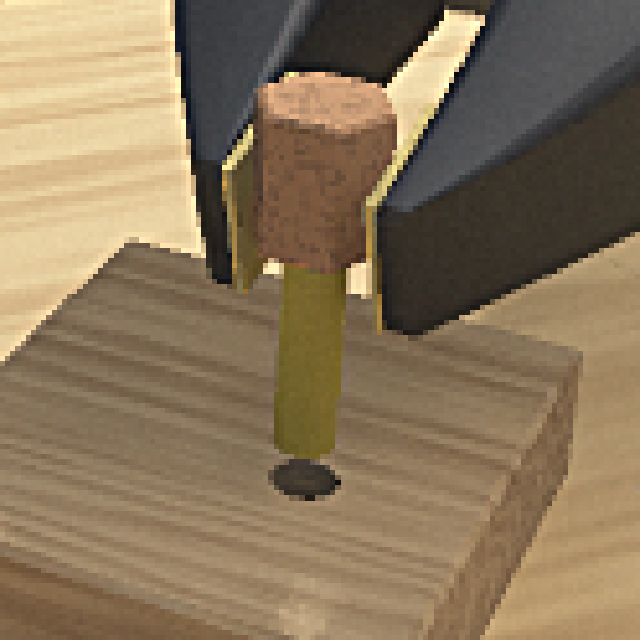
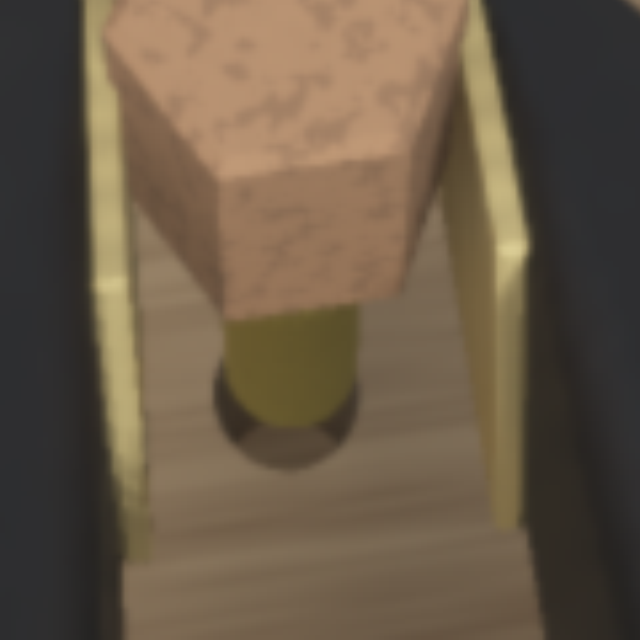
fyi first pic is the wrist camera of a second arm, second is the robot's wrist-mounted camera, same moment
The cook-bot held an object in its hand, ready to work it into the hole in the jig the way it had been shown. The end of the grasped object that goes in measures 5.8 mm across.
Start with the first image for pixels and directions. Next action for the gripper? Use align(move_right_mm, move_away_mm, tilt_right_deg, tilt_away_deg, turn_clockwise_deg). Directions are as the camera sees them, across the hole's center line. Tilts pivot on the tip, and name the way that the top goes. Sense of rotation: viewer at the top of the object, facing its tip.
align(0.3, 0.0, 0, 0, 0)
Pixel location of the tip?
[303, 441]
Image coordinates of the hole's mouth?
[304, 479]
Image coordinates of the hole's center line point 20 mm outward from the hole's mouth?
[316, 289]
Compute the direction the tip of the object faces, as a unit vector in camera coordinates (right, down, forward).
[0.00, 0.91, 0.41]
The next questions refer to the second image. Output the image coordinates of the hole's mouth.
[286, 392]
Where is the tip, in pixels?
[291, 356]
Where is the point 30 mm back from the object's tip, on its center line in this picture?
[288, 54]
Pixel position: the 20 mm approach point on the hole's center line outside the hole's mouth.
[284, 214]
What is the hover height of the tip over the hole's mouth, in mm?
4.1 mm
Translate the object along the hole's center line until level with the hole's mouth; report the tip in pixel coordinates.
[291, 389]
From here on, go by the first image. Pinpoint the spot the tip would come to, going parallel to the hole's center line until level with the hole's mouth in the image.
[301, 479]
